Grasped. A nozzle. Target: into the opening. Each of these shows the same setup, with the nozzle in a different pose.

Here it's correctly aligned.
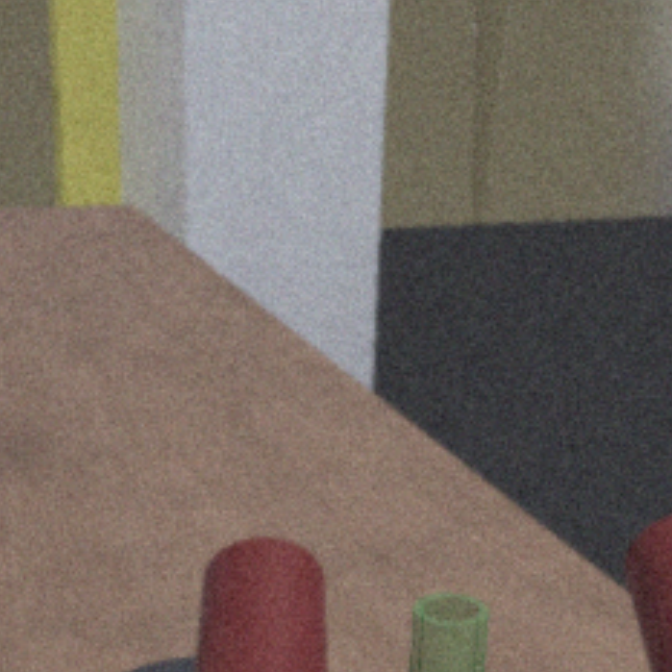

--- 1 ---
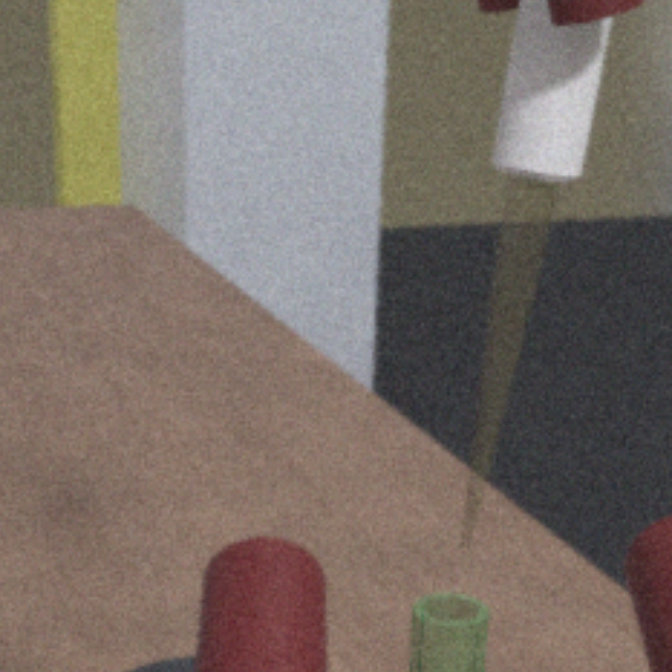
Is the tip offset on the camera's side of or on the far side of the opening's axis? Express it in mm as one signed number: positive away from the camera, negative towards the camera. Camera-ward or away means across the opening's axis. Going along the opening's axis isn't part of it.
-0.9
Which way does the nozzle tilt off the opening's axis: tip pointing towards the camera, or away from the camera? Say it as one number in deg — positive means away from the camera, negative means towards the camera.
-3
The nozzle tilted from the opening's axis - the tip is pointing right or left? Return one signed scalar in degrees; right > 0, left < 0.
-6
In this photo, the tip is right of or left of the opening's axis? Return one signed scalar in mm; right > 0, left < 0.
1.5
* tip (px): [465, 547]

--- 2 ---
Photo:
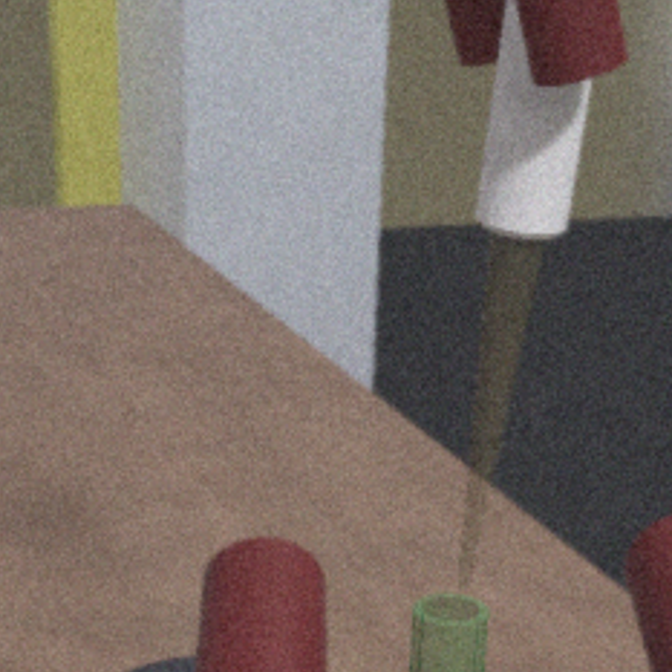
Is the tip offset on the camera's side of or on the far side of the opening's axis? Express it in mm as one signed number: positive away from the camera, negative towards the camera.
-1.5
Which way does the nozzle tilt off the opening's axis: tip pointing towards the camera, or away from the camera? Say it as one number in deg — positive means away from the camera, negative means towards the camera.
3
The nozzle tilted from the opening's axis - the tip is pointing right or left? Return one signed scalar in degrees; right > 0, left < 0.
-4
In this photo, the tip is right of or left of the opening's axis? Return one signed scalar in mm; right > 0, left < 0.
1.5
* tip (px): [462, 587]

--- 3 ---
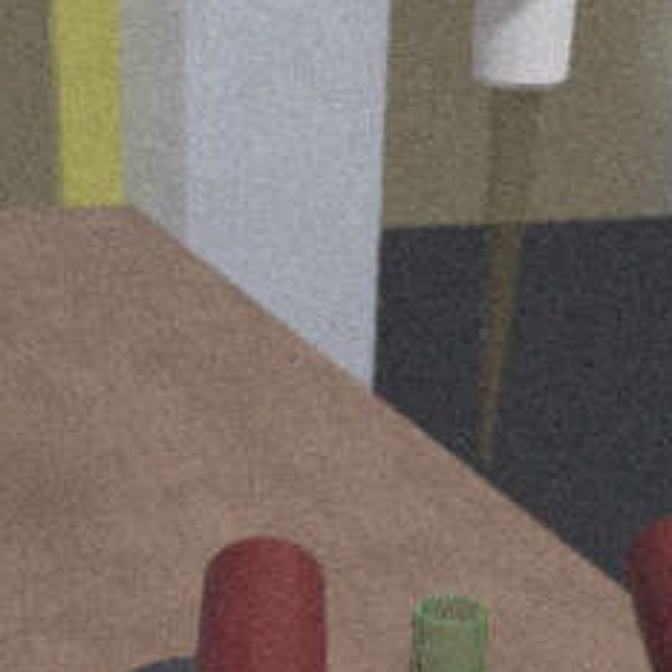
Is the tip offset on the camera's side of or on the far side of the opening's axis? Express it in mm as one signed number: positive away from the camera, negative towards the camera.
1.1
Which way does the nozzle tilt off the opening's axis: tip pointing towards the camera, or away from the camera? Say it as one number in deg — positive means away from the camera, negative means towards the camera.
7
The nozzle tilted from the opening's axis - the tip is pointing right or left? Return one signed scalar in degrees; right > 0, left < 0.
-1
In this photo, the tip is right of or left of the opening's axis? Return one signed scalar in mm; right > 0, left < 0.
3.2
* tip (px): [483, 461]

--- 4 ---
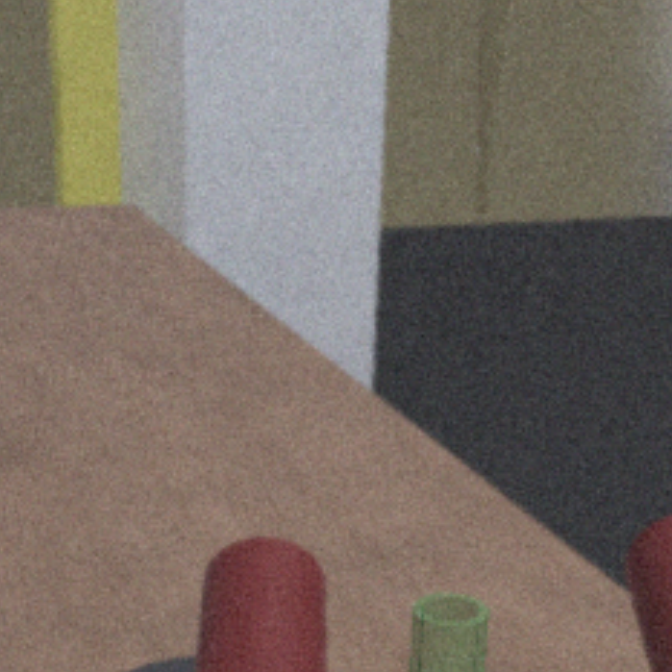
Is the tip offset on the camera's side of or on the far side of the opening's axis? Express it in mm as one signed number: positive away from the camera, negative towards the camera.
5.3
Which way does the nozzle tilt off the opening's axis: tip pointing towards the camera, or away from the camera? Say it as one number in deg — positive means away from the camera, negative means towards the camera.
0
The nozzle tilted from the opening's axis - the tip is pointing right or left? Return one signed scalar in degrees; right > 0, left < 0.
0
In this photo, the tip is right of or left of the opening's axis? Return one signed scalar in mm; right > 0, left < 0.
0.3
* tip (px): [480, 211]

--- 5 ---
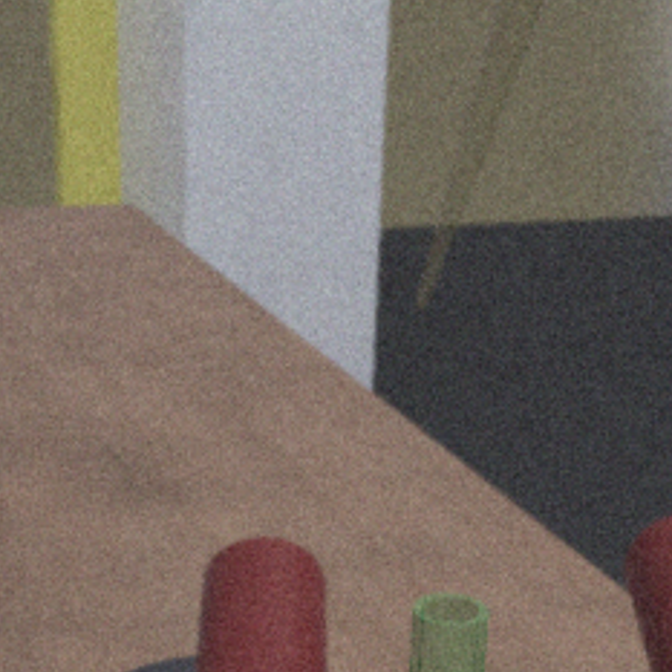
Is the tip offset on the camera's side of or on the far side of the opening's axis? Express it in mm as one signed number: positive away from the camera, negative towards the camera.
0.2
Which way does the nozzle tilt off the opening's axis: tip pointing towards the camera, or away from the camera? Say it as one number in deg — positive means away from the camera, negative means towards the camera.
-6
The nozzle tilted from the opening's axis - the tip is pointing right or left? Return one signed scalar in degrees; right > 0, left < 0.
-15
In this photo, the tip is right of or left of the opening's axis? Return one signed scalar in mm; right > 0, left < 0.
-7.0
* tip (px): [419, 306]

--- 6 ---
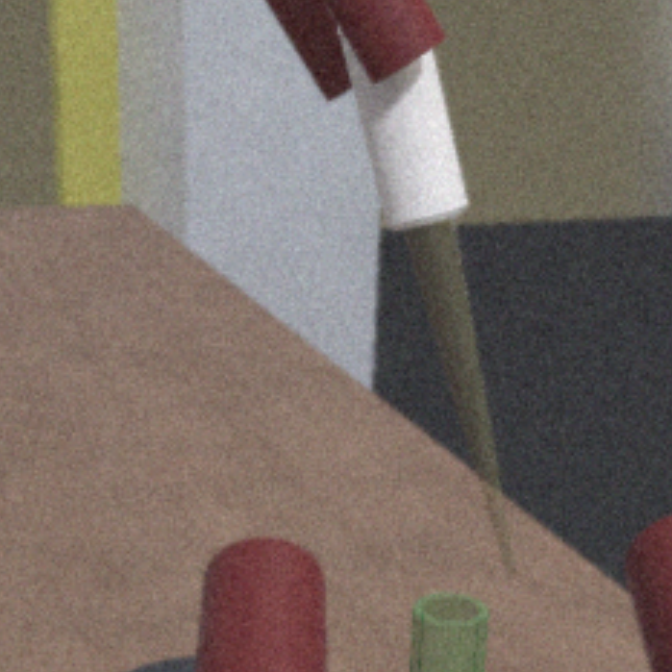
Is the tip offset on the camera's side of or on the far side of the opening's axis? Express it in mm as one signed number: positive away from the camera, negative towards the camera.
4.7
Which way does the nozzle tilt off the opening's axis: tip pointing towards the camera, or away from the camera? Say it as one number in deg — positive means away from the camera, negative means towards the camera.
-6
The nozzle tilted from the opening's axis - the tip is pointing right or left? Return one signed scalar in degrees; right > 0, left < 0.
17
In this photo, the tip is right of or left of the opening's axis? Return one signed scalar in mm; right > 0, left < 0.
8.6
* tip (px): [511, 574]

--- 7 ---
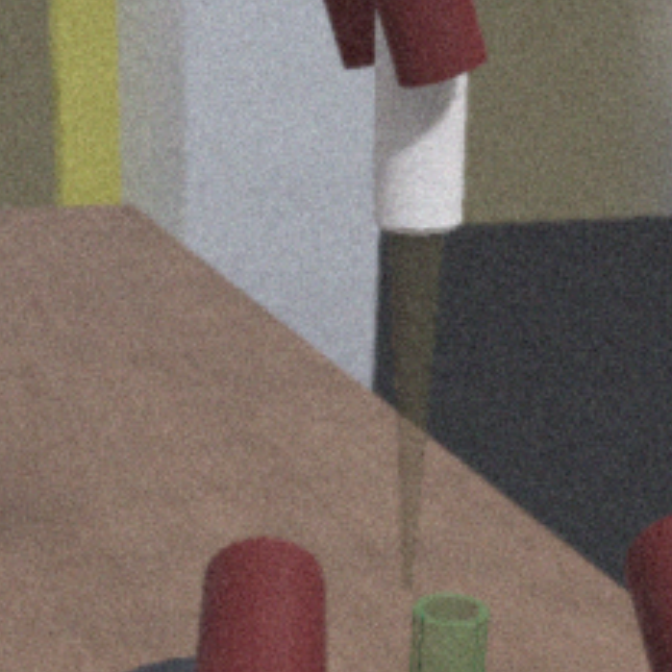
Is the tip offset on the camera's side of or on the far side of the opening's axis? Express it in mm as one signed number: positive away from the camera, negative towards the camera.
0.4
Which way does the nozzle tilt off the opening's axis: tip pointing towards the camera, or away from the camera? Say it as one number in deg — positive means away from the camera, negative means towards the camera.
1
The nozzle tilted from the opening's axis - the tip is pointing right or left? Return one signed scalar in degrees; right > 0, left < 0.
2
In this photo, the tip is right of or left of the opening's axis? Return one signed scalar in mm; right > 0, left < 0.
-6.6
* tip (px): [407, 587]
